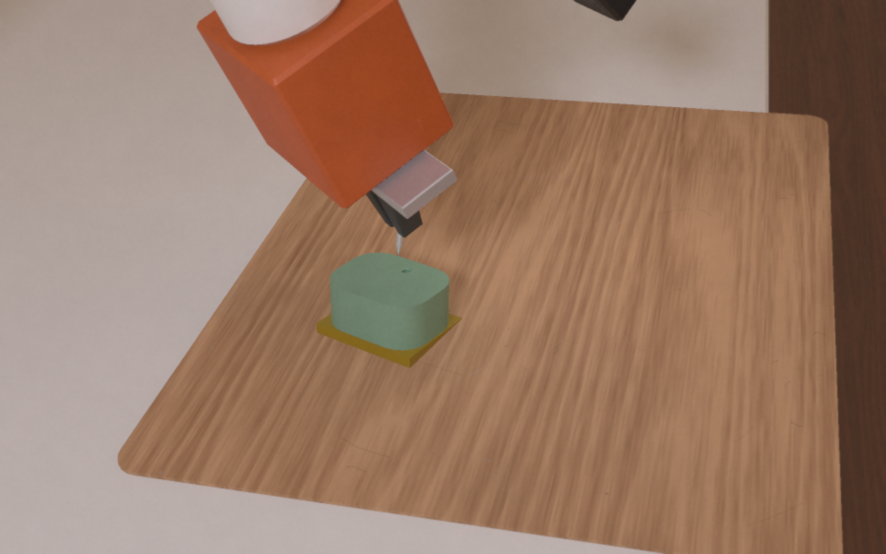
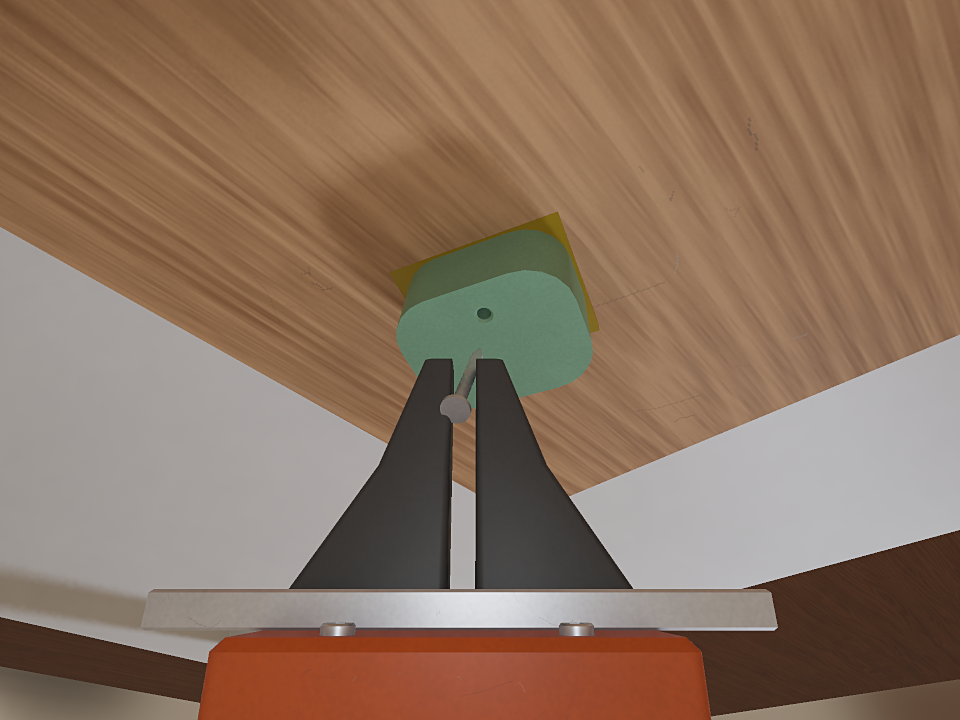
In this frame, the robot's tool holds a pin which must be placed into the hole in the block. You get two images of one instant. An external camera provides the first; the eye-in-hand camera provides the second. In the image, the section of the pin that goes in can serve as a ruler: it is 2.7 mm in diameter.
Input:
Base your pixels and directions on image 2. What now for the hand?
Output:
Swing the pin's rear end 8° right and 11° to the far side, pivoting on its tip. Shift the pin 3.6 mm to the near side. Then slide it straight in.
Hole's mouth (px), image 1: [406, 270]
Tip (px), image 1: [398, 254]
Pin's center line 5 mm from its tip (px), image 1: [399, 242]
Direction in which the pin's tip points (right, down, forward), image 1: [-0.11, 0.96, 0.27]
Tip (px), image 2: [480, 348]
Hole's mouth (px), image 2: [483, 315]
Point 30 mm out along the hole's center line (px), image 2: [475, 402]
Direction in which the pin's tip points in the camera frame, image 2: [0.19, -0.47, 0.86]
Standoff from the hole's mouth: 8.4 mm
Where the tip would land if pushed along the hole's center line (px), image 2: [482, 326]
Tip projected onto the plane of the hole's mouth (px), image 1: [398, 272]
